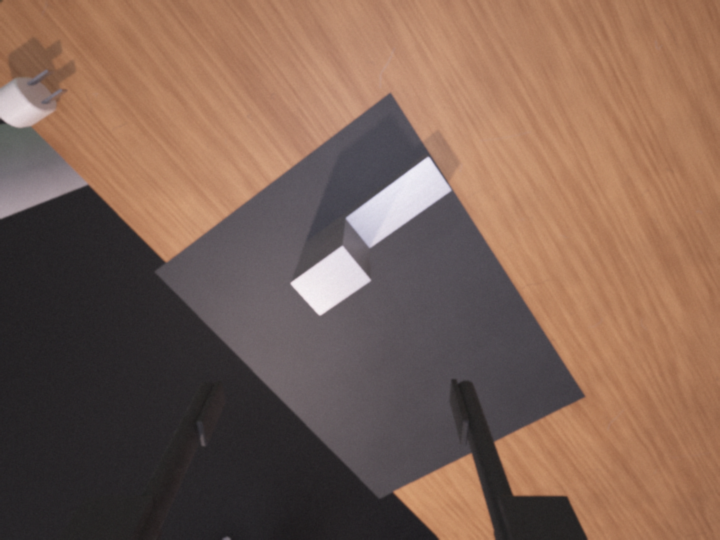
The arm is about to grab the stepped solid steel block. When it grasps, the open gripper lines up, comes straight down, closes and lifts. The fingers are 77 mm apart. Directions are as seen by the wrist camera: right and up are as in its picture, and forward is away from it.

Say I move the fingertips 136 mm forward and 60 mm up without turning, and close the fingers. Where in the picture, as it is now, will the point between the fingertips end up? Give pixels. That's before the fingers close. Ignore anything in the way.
[347, 240]

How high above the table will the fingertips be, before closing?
51 mm

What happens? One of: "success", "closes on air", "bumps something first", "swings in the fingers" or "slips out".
slips out

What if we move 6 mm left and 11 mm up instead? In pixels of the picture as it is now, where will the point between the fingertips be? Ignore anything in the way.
[318, 358]

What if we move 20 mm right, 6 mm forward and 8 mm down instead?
[392, 408]

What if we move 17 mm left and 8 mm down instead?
[287, 413]

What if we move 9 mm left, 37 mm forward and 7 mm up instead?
[320, 350]
